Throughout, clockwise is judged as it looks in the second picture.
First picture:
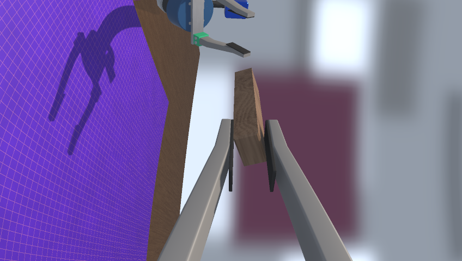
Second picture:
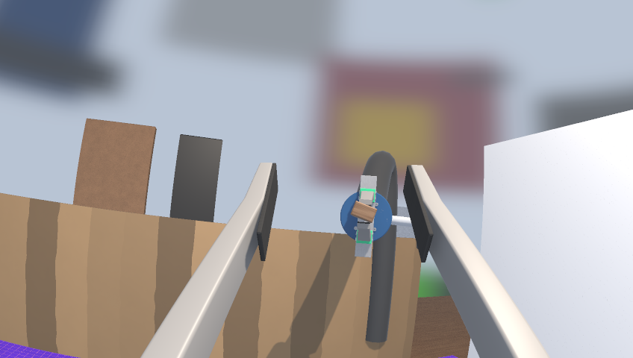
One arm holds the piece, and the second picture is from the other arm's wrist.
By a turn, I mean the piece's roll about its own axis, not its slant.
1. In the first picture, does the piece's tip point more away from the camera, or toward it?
away
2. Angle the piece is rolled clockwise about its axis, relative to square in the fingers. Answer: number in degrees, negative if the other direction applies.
17.7
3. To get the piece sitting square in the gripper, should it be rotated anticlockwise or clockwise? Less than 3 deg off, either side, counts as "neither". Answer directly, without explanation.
anticlockwise
